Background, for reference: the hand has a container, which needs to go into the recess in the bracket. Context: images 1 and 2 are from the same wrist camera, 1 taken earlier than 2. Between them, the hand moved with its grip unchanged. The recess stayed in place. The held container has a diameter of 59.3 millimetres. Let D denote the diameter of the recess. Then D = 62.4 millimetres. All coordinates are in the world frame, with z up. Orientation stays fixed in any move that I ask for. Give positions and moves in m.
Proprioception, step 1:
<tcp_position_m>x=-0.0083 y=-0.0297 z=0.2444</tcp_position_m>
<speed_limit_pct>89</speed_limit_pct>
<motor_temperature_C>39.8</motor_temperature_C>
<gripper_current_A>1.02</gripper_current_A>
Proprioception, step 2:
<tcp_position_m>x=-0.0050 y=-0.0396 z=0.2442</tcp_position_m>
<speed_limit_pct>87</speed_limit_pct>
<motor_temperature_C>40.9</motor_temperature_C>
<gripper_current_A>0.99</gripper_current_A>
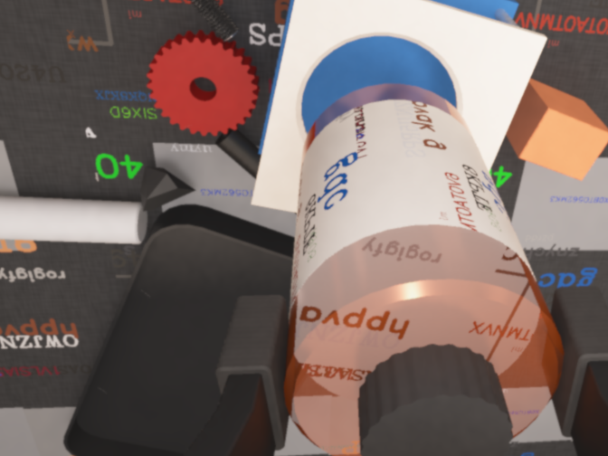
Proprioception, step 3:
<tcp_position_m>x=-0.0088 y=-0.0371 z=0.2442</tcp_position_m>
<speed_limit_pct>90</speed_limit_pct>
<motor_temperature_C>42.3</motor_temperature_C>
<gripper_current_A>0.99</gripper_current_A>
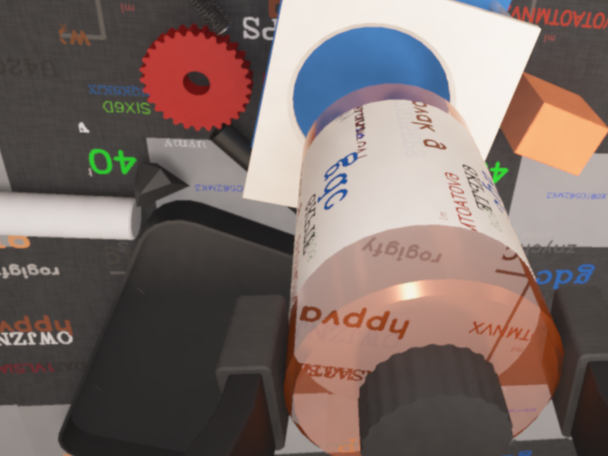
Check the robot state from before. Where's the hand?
x=-0.0088 y=-0.0371 z=0.2442
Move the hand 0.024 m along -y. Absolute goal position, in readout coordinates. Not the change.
x=-0.0088 y=-0.0611 z=0.2442
